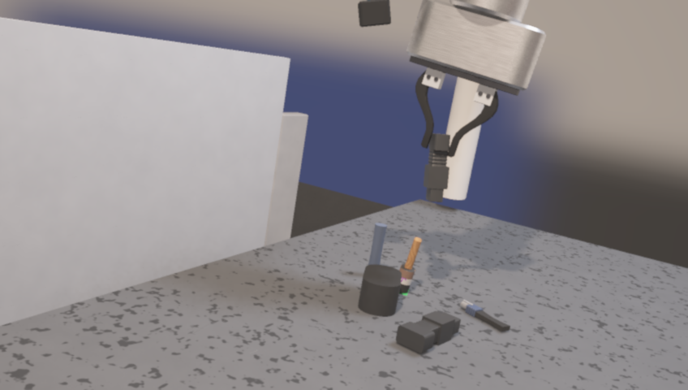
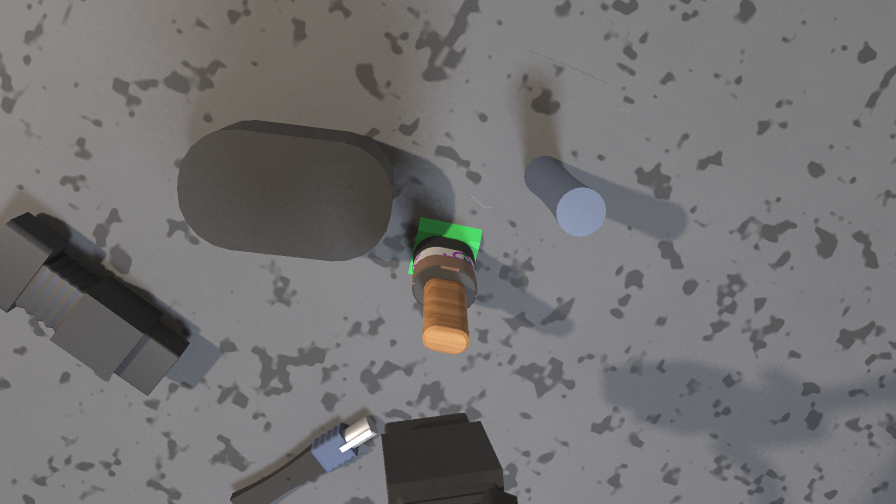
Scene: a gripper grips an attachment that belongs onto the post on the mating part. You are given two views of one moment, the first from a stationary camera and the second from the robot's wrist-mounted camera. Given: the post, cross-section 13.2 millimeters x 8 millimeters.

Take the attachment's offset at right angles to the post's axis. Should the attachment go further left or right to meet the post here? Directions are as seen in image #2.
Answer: right
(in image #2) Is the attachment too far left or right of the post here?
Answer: left
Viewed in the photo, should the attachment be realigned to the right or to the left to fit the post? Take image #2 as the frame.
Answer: Right
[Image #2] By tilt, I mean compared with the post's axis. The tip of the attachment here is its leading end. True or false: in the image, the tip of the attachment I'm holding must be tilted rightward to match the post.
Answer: True
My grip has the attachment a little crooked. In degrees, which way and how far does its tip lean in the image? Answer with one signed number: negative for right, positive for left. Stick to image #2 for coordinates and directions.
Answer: 7°
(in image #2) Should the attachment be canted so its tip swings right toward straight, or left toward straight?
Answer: Right
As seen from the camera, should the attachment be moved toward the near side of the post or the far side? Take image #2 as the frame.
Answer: near
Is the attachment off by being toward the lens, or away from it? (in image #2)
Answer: Away from the lens, 1 mm.
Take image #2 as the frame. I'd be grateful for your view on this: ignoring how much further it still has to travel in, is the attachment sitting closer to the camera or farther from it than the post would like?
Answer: farther
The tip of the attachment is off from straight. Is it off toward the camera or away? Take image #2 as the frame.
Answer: away
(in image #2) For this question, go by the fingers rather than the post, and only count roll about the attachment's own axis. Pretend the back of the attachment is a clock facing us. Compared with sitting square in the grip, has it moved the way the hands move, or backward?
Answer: It has moved backward, 28°.
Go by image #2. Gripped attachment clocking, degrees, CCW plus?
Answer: +28°
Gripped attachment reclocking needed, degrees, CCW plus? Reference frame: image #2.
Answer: -28°
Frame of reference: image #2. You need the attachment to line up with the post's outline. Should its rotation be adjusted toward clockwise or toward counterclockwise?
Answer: It should be adjusted toward clockwise.
